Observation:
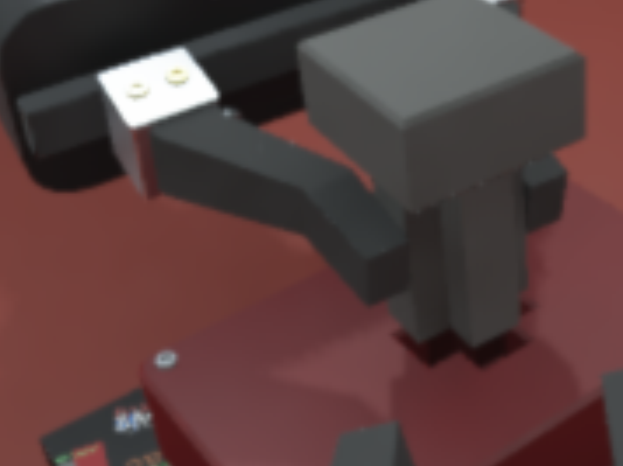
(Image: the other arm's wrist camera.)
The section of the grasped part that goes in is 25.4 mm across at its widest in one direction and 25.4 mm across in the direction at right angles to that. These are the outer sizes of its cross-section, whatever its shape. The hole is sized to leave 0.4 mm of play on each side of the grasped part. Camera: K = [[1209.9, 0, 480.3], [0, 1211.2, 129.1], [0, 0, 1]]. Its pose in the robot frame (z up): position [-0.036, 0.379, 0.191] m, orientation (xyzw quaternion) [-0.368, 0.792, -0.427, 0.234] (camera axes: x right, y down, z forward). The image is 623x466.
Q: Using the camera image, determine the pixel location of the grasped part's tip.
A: [459, 305]
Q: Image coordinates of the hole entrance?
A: [465, 319]
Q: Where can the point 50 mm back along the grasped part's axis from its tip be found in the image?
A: [440, 80]
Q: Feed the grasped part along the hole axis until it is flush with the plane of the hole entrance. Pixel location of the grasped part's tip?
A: [462, 340]
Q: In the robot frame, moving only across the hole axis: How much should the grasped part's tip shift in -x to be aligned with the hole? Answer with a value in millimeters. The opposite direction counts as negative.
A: -4.5
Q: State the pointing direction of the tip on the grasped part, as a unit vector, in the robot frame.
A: [0.00, 0.00, -1.00]
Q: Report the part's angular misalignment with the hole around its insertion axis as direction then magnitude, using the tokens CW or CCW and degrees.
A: CW 4
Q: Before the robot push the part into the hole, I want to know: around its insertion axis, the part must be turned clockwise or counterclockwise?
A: Counterclockwise
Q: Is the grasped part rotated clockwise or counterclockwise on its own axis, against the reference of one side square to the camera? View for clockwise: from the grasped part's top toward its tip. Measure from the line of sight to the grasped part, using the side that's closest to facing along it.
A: Counterclockwise
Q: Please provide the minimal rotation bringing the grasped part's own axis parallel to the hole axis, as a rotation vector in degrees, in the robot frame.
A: [0, 0, 0]
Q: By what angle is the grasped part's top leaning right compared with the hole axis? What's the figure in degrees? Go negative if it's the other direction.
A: 0
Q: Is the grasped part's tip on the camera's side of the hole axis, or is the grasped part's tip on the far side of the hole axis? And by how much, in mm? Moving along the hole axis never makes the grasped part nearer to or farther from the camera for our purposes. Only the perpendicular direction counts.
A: Camera's side, 6.1 mm
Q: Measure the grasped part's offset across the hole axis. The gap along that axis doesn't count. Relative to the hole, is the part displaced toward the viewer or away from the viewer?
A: Toward the viewer
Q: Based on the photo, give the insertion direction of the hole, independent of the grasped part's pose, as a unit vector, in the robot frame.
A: [0.00, 0.00, -1.00]
